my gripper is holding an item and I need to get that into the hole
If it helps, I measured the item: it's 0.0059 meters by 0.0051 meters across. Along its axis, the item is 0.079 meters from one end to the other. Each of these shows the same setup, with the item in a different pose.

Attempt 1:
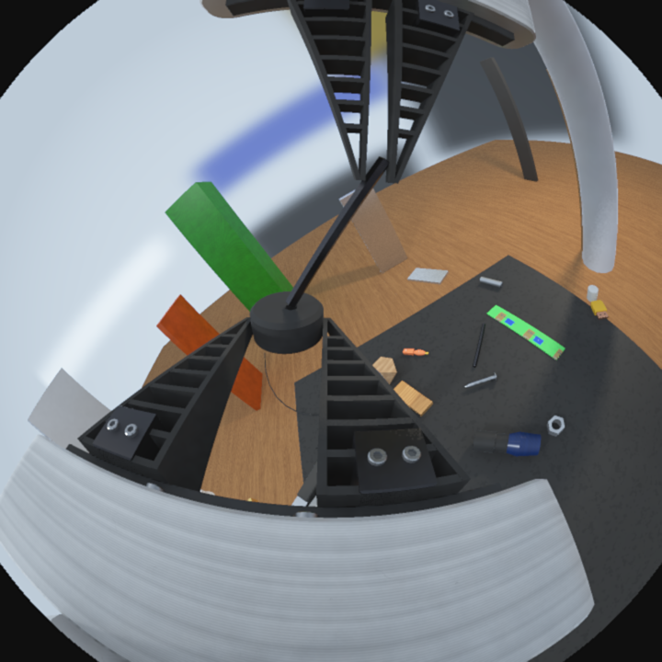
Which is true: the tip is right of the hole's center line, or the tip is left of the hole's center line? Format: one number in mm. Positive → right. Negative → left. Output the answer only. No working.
-0.2

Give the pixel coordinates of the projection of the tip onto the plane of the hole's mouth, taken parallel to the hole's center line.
(290, 307)

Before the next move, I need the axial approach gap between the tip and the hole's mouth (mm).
2.0 mm

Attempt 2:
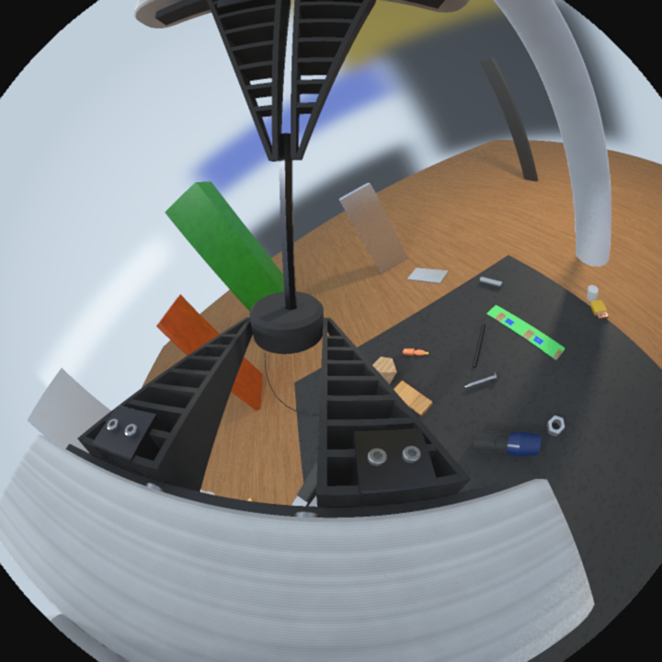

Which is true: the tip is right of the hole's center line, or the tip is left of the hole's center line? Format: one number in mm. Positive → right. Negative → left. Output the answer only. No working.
0.0

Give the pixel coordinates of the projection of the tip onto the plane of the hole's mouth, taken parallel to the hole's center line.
(291, 307)

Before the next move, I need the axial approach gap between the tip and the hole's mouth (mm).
0.9 mm

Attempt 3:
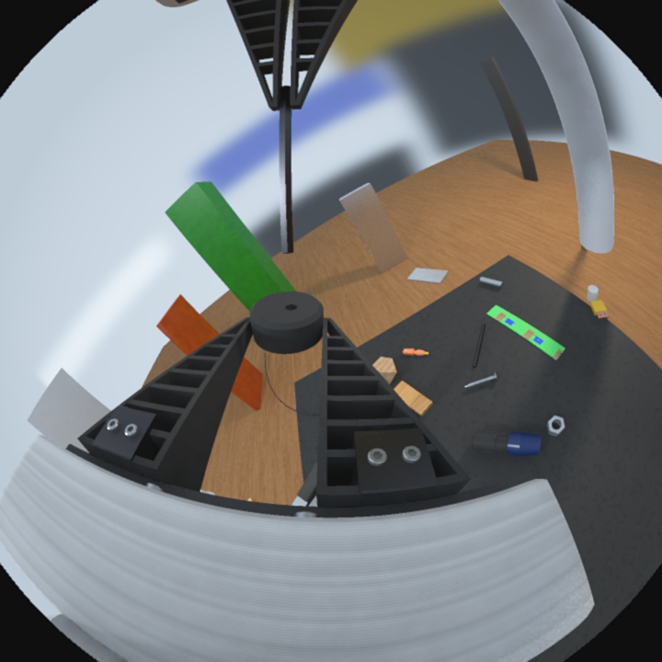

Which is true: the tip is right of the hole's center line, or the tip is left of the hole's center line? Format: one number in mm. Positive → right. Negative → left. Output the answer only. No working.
-0.1

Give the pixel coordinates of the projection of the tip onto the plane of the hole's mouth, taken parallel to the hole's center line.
(291, 307)

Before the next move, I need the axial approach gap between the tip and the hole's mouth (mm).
27.8 mm

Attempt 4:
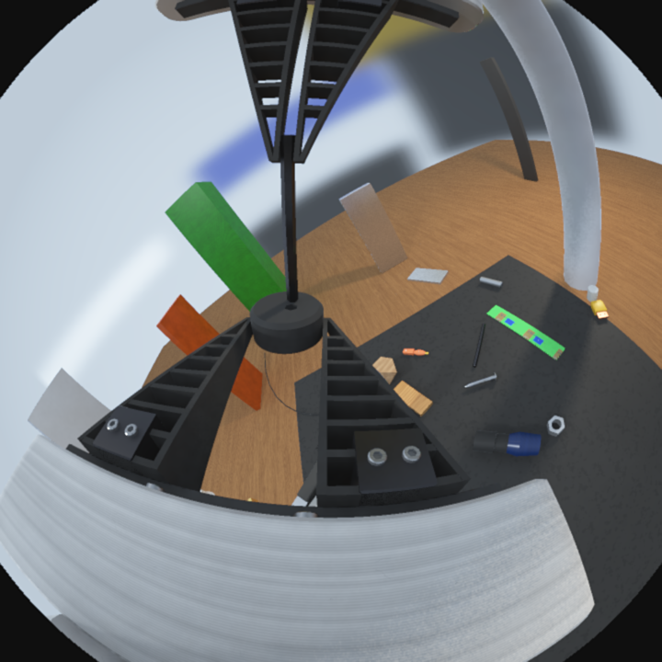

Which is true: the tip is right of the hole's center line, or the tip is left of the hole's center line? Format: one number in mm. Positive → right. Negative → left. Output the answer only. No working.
1.0

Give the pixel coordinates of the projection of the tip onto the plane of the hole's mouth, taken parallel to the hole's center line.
(292, 300)

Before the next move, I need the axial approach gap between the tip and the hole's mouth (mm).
0.5 mm

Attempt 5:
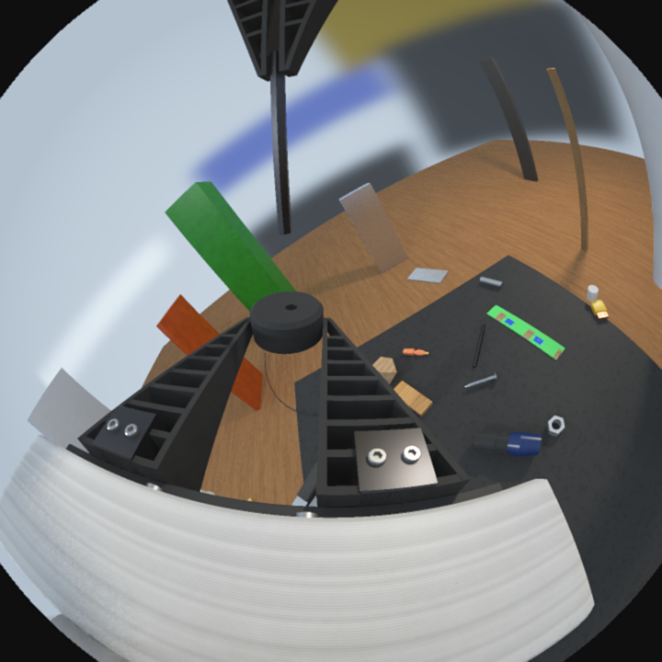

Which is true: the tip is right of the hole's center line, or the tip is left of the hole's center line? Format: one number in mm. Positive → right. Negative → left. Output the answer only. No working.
-0.8

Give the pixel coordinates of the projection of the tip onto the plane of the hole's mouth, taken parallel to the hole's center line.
(289, 311)

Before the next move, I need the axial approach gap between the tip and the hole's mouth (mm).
37.8 mm

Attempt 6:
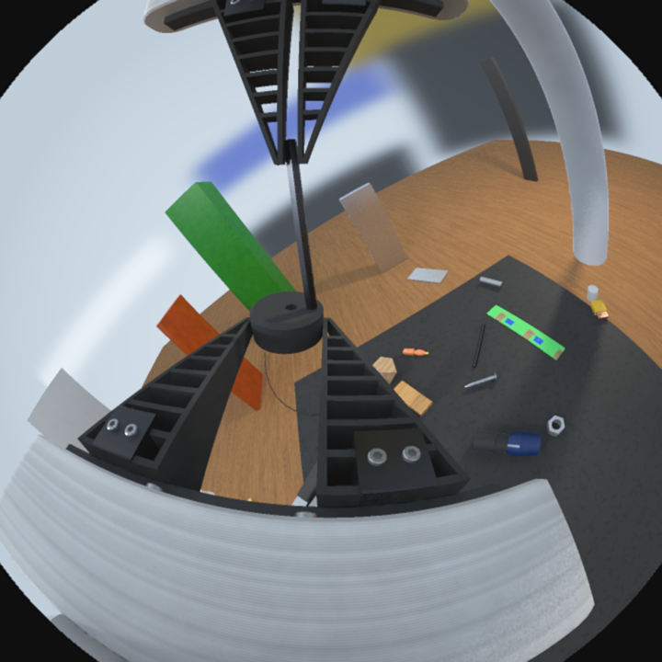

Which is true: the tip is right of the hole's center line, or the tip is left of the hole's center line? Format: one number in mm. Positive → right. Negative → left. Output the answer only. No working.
10.2

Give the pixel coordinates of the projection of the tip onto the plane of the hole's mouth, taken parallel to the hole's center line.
(312, 308)

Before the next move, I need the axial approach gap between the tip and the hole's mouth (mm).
0.6 mm

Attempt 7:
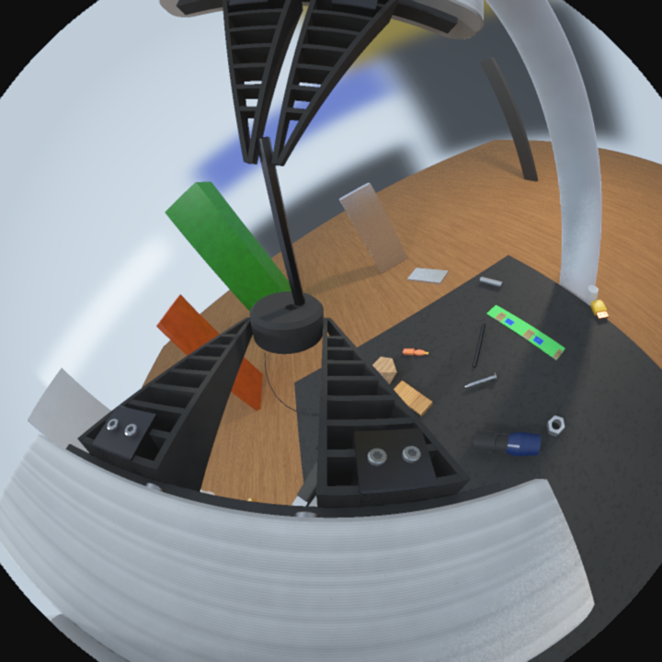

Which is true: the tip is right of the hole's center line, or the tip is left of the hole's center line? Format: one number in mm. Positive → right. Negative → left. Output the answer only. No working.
4.6

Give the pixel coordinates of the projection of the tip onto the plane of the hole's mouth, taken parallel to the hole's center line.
(300, 304)

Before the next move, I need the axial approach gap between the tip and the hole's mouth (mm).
0.6 mm

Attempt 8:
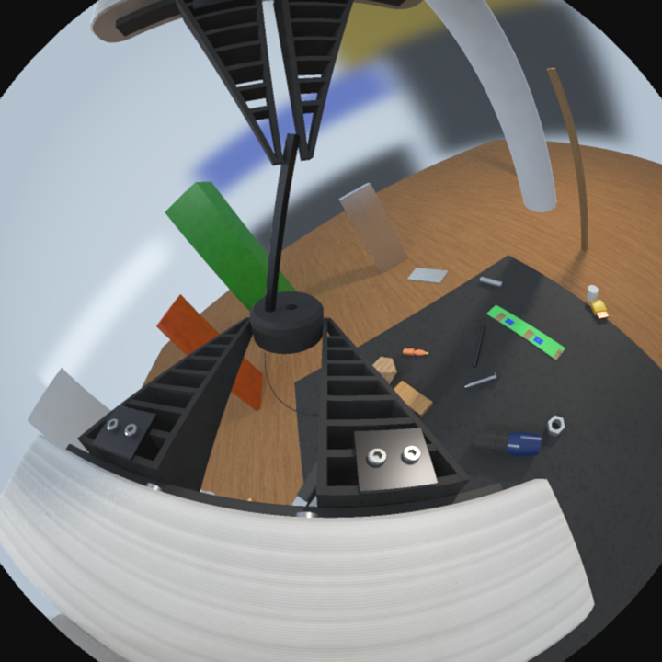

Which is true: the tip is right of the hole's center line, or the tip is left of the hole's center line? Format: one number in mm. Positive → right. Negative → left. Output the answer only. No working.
-10.5

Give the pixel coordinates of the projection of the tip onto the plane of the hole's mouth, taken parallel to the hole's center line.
(270, 310)

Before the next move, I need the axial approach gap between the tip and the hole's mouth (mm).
0.6 mm
